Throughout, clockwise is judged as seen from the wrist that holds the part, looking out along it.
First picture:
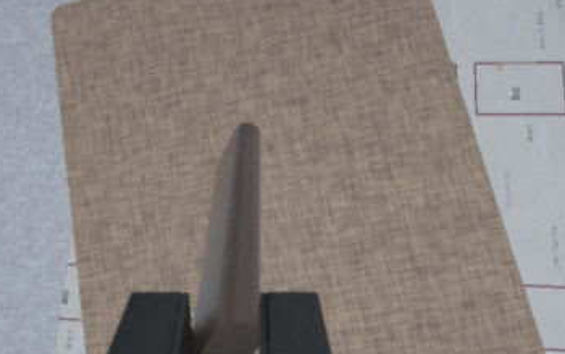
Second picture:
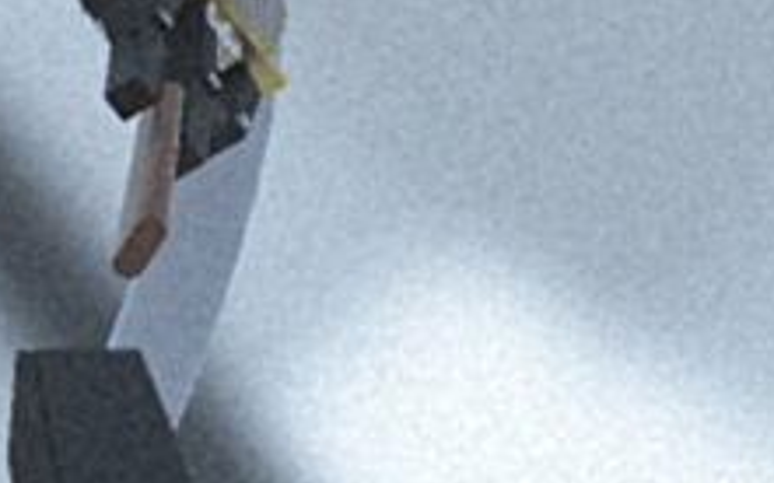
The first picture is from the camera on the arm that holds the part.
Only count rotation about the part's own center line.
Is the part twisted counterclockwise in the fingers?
no
